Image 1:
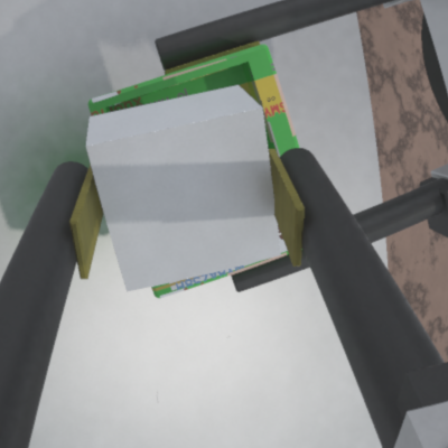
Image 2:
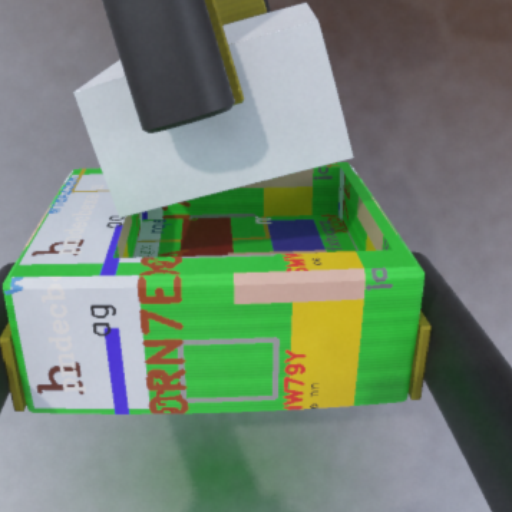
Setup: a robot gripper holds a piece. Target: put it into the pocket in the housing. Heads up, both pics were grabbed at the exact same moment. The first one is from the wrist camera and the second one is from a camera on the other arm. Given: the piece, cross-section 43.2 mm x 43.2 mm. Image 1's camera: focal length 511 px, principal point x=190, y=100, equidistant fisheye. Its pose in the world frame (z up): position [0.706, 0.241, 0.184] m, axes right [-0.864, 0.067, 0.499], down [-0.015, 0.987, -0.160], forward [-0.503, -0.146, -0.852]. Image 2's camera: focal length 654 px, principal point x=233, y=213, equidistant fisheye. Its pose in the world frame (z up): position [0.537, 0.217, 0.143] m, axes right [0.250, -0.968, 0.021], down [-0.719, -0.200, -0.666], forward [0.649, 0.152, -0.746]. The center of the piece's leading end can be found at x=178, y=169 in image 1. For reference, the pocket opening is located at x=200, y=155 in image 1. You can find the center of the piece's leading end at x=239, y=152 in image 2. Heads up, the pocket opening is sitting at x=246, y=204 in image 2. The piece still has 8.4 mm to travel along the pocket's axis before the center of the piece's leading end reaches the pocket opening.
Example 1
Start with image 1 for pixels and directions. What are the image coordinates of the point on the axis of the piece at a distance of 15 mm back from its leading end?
x=185, y=191
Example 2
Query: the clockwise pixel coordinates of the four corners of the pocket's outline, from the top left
x=105, y=107, x=248, y=61, x=291, y=200, x=153, y=248
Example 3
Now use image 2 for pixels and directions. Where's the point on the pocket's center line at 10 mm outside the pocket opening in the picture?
x=246, y=156
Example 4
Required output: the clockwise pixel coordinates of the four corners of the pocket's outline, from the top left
x=139, y=171, x=340, y=166, x=392, y=249, x=112, y=258
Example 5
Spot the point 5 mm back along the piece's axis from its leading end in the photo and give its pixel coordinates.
x=233, y=129
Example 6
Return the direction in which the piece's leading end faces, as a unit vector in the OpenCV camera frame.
[0.28, 0.89, 0.35]
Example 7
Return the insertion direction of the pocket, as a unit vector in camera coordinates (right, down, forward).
[0.01, 0.93, 0.37]
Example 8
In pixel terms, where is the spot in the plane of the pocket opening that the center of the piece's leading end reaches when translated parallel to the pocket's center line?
x=240, y=190
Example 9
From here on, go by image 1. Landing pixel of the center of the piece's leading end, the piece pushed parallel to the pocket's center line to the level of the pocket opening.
x=176, y=166
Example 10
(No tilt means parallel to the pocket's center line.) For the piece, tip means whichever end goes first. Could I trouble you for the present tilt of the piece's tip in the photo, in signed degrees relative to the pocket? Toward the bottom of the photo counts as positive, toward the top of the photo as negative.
-15°
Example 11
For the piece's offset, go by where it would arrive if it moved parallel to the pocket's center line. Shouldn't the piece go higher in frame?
Yes
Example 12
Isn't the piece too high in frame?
No
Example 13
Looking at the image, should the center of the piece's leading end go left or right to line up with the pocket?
right
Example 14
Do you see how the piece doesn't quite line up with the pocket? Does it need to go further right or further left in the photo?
It needs to go further right.
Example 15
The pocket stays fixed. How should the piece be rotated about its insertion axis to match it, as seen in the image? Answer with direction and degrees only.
counterclockwise 6 degrees
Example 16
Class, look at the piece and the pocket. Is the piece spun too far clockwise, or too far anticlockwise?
clockwise
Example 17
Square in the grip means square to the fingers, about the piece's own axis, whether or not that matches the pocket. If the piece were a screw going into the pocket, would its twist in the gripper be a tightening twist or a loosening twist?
It would be a loosening twist of 7 degrees.
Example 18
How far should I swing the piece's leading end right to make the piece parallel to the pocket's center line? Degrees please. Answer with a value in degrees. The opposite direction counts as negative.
+4
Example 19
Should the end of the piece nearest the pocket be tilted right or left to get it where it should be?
right
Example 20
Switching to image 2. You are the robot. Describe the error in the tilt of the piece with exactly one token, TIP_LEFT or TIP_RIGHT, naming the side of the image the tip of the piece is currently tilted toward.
TIP_RIGHT
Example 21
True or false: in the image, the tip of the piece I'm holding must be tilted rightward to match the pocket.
False
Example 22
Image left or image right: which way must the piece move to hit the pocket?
Image right
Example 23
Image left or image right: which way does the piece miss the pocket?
Image left
